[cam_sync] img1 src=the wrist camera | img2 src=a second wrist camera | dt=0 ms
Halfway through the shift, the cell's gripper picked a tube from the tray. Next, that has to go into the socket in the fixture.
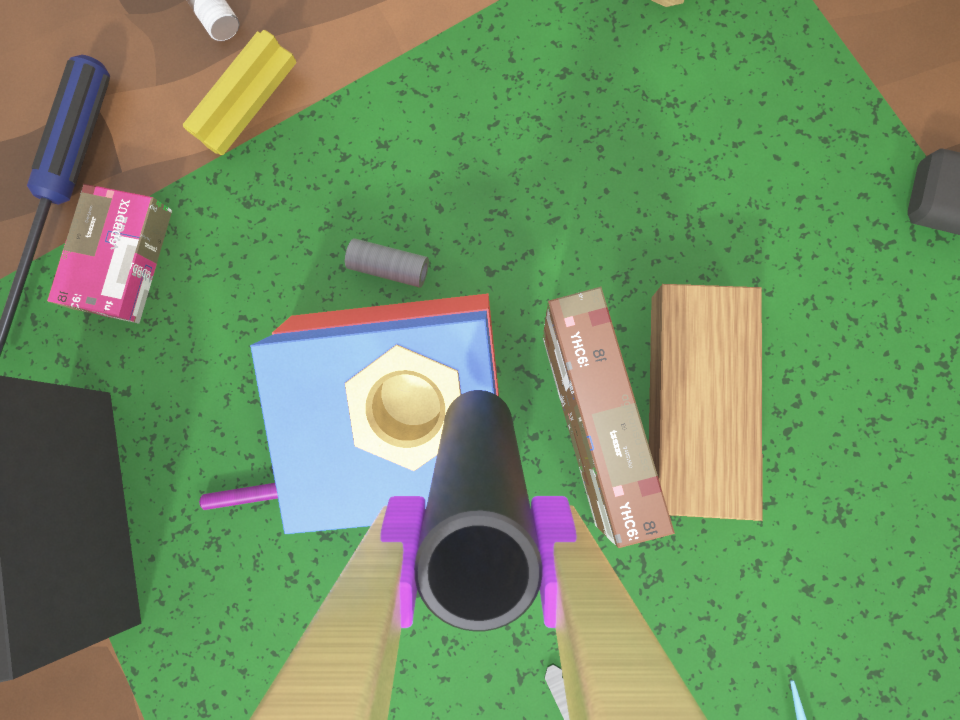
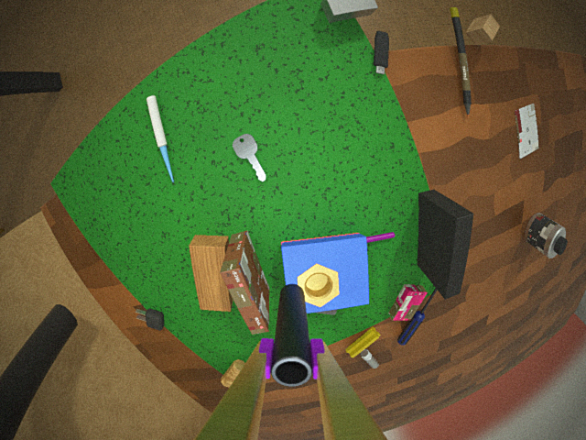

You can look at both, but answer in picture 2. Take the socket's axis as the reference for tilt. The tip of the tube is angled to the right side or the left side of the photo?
It is angled to the right side.

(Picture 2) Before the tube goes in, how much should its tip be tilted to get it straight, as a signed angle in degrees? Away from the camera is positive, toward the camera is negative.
+2°

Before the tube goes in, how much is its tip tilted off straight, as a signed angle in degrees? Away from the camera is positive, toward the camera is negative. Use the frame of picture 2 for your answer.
-2°
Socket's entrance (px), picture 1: (405, 409)
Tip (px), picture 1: (478, 423)
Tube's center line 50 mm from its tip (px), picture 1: (478, 473)
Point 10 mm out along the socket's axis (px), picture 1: (401, 417)
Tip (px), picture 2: (292, 294)
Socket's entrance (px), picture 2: (318, 286)
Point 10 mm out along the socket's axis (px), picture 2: (320, 289)
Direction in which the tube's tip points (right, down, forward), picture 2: [0.00, -0.12, 0.99]
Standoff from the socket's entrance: 19.6 mm
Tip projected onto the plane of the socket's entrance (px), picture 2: (291, 287)
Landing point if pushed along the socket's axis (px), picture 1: (480, 407)

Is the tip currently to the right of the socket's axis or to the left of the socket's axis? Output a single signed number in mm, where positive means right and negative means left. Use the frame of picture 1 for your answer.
+24.6
